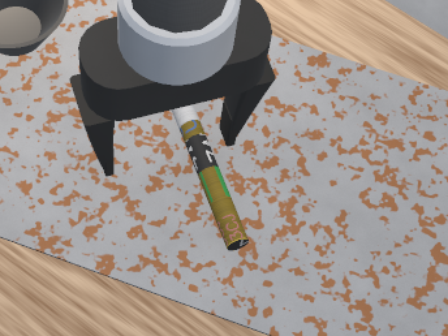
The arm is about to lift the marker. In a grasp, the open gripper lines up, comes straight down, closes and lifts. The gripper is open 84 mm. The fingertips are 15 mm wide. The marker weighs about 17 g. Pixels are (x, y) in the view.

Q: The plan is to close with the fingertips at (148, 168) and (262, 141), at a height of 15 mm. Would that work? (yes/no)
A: no
